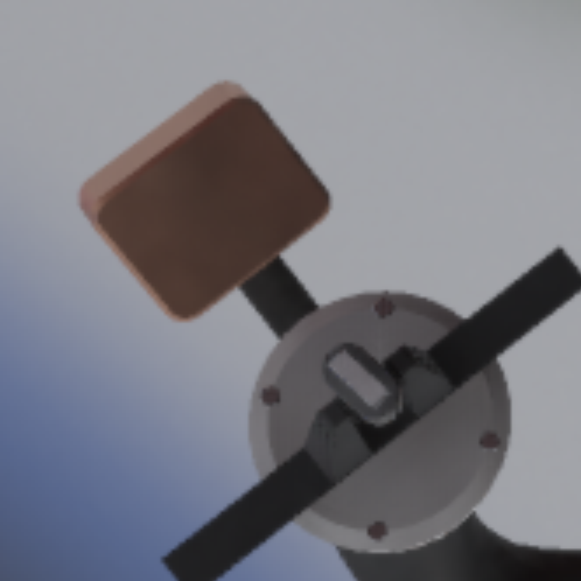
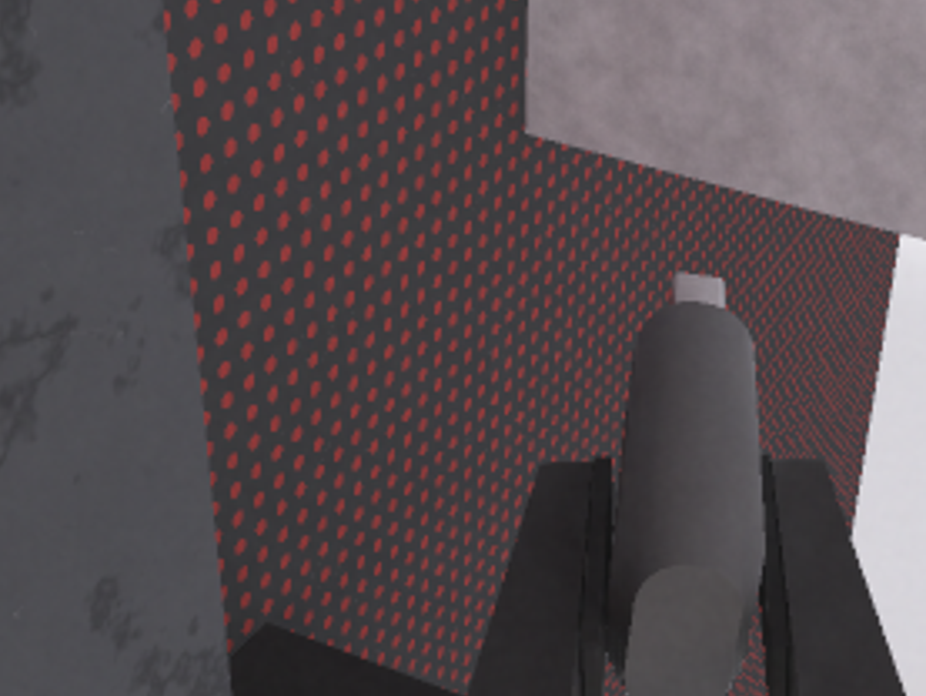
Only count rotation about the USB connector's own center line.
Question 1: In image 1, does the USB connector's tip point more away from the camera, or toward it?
Toward
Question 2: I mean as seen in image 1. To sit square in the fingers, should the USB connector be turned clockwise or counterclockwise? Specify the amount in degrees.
8.6° clockwise
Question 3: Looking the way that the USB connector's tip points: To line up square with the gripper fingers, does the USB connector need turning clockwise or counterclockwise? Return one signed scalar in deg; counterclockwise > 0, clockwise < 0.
+8.6
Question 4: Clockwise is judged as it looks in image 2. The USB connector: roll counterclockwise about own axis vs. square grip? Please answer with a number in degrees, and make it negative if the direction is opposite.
-8.6
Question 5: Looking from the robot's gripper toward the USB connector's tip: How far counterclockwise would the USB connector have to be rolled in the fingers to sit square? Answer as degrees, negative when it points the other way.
+8.6
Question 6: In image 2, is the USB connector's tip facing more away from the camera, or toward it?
Away
